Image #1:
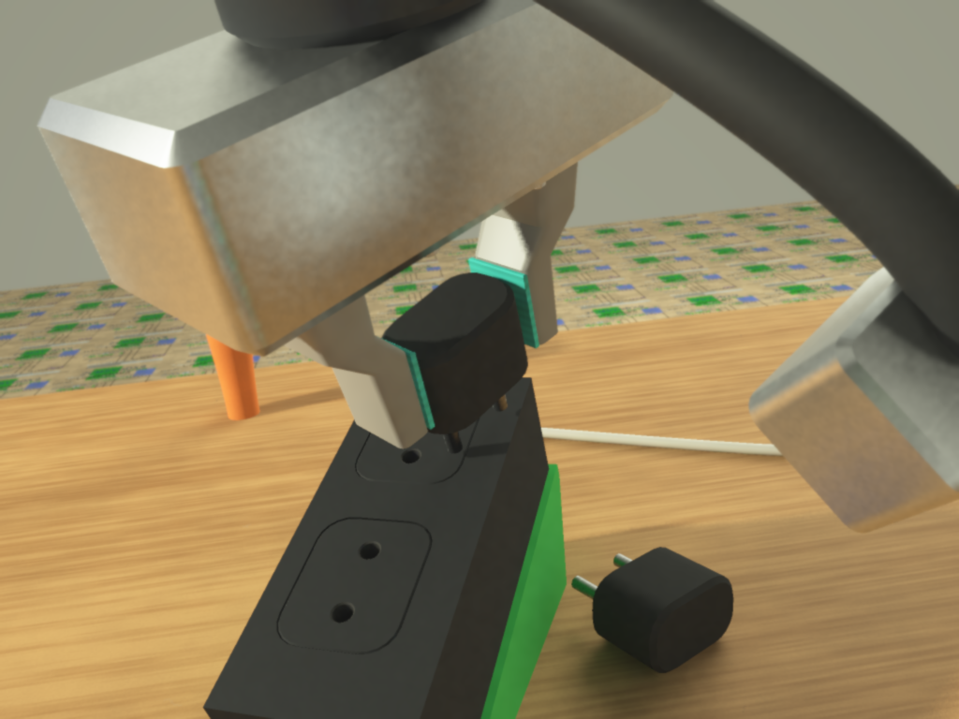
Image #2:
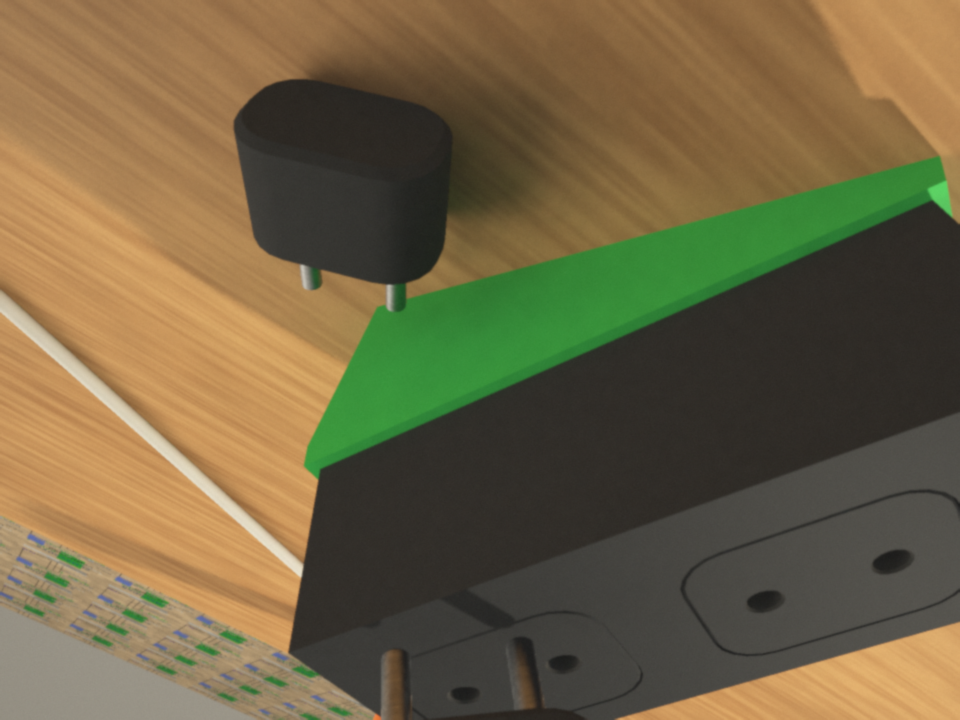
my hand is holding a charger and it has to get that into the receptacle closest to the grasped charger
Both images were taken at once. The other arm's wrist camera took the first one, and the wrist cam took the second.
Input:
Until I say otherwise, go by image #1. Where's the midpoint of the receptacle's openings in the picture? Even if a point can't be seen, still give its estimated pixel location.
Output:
(420, 432)
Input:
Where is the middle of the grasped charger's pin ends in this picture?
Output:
(478, 427)
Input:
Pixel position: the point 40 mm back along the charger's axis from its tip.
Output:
(448, 321)
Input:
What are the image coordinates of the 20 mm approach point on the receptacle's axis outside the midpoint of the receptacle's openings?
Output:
(404, 380)
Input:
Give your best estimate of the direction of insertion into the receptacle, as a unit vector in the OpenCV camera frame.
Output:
[0.18, 0.78, 0.60]
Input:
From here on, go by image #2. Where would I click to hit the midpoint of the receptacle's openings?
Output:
(513, 680)
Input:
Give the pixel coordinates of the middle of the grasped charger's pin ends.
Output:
(458, 648)
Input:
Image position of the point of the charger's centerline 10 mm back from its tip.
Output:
(463, 711)
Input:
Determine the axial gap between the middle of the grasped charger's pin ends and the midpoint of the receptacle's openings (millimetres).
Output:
2.6 mm
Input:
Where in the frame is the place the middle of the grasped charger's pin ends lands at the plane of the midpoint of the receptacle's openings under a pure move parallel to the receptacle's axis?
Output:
(457, 632)
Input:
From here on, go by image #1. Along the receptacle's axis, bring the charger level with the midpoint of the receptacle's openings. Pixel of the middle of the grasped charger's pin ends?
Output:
(480, 434)
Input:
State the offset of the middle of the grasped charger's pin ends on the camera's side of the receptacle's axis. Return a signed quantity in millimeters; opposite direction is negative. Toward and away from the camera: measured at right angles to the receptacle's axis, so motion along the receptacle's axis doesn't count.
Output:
7.7
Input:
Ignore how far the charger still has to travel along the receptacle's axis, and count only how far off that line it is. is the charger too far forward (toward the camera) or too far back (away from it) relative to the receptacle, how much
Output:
too far forward, 7.7 mm
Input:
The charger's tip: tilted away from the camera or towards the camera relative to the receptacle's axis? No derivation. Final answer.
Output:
away
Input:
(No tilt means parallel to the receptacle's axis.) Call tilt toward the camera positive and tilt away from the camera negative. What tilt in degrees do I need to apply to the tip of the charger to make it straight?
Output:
+5°
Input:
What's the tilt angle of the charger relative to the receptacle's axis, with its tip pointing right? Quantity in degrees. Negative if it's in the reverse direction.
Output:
1
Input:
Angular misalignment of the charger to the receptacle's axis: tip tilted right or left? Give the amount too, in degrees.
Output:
right, 1 degree
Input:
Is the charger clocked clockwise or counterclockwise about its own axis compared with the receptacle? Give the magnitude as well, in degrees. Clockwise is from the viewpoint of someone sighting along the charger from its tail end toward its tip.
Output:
clockwise, 29 degrees
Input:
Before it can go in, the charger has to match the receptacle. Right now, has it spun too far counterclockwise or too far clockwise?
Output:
clockwise
